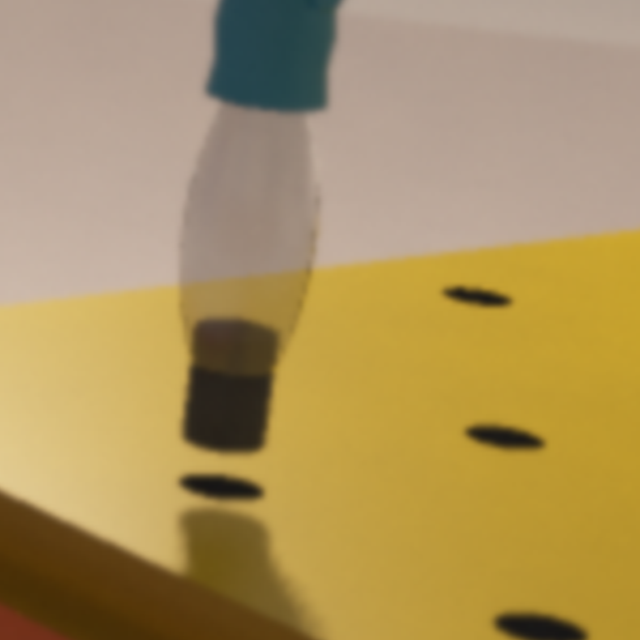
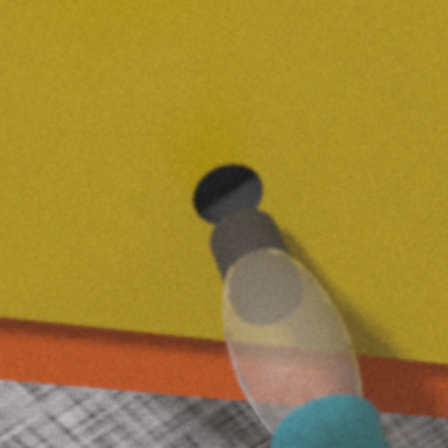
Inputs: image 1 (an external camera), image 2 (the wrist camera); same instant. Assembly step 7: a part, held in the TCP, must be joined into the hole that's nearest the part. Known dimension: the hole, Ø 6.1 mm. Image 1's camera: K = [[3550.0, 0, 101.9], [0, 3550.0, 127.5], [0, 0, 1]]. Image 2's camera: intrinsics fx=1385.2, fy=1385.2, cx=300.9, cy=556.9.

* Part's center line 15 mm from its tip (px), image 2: (292, 356)
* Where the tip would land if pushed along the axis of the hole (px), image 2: (232, 209)
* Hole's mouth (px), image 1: (221, 487)
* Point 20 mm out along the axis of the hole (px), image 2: (295, 353)

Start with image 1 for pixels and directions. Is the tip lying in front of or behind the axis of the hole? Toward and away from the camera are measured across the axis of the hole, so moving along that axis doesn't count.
In front

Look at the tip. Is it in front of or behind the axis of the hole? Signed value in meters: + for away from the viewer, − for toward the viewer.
-0.0015
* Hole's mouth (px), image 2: (228, 195)
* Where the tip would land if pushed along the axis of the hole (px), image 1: (215, 493)
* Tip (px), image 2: (243, 236)

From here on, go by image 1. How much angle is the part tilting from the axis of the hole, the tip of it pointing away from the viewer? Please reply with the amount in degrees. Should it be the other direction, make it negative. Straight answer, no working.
0
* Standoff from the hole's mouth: 0.0037 m
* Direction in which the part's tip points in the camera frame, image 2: [-0.27, -0.75, 0.61]
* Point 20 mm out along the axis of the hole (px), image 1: (259, 203)
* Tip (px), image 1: (222, 441)
